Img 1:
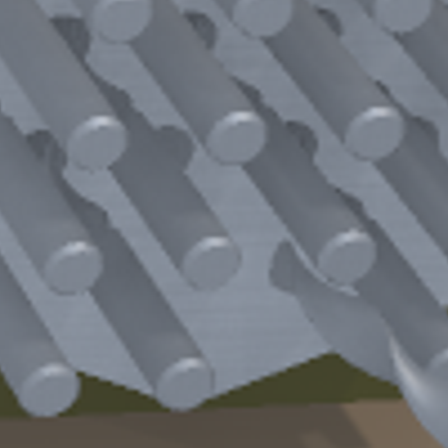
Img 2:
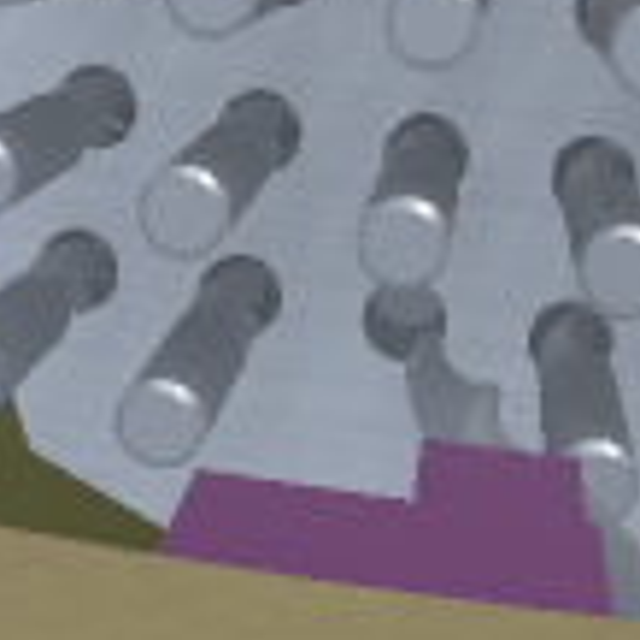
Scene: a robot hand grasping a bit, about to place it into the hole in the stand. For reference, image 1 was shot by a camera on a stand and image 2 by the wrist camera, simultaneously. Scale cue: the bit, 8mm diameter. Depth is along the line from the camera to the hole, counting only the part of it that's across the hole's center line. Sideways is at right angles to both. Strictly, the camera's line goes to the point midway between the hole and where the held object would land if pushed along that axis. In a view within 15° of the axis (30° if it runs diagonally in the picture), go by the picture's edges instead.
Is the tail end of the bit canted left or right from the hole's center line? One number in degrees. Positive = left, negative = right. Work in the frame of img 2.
-15
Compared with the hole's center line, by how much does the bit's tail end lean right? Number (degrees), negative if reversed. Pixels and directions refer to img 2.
+15
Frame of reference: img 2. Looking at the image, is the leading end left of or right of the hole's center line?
Right
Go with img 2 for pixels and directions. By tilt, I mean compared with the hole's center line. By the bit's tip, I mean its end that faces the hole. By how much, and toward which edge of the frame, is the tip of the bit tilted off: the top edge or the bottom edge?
3° toward the top edge
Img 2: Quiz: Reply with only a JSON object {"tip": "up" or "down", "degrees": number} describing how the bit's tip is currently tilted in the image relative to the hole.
{"tip": "up", "degrees": 3}
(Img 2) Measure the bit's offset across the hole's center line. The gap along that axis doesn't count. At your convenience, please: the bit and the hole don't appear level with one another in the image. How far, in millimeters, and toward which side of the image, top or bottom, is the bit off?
Toward the top, 3 mm
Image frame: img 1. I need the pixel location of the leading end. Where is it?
(280, 263)
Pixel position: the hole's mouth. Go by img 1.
(161, 154)
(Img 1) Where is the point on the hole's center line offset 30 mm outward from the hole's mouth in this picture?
(251, 281)
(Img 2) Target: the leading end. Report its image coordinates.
(426, 365)
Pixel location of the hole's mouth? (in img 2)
(404, 320)
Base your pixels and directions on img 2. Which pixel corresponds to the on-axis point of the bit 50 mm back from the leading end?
(588, 572)
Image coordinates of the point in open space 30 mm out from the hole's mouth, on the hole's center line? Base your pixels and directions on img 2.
(389, 391)
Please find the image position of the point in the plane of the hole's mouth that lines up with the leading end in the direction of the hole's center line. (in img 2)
(436, 295)
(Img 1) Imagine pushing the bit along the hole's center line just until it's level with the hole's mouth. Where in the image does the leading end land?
(187, 134)
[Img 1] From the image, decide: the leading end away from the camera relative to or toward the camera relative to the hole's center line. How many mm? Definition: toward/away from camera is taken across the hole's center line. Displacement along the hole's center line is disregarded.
Toward, 1 mm
